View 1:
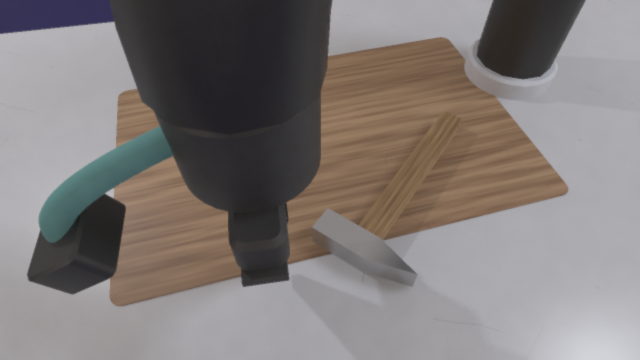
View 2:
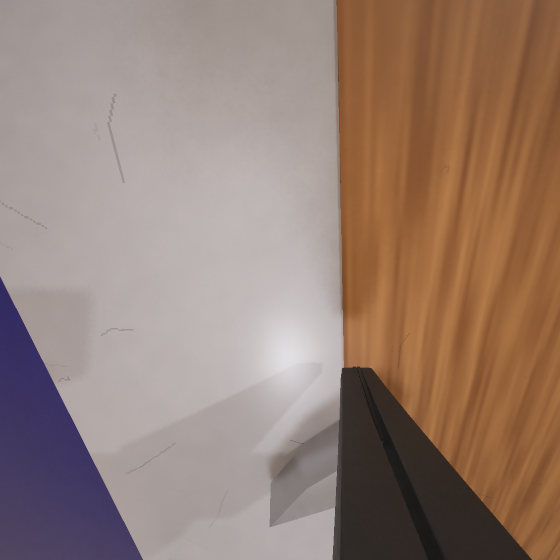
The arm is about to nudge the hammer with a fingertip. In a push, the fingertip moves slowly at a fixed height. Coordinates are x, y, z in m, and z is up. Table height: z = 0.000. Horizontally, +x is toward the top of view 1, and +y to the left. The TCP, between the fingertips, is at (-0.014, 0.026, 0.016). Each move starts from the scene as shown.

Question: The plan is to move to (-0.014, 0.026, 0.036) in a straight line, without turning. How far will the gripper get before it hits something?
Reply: All the way

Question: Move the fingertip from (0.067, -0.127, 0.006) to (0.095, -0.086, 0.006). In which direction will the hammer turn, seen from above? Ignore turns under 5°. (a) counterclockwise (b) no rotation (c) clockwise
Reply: a

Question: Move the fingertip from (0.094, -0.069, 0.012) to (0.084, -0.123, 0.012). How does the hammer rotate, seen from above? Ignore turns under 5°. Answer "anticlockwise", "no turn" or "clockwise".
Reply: clockwise
